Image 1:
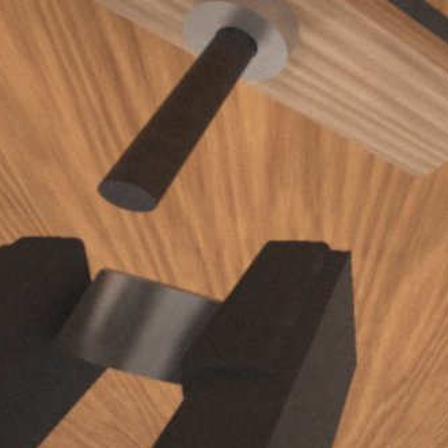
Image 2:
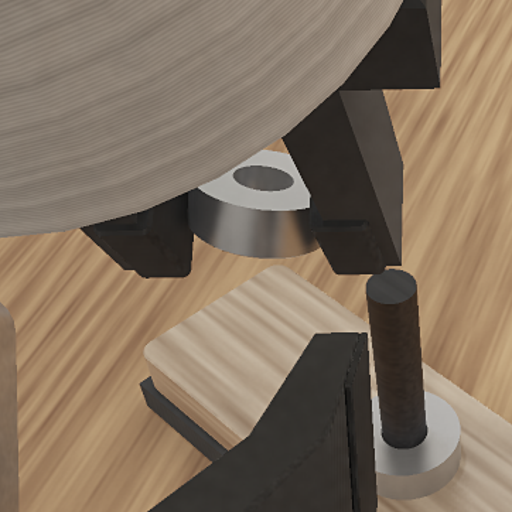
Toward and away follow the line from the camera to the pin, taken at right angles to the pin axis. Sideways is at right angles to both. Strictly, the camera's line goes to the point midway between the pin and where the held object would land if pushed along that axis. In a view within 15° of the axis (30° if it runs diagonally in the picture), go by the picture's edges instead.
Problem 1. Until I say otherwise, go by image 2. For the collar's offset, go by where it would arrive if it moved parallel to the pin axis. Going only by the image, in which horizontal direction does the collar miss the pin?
Leftward

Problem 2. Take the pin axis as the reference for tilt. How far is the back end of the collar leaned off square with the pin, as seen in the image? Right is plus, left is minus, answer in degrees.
13°

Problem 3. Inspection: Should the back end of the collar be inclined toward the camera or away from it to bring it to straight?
The back end should be inclined 12° toward the camera.
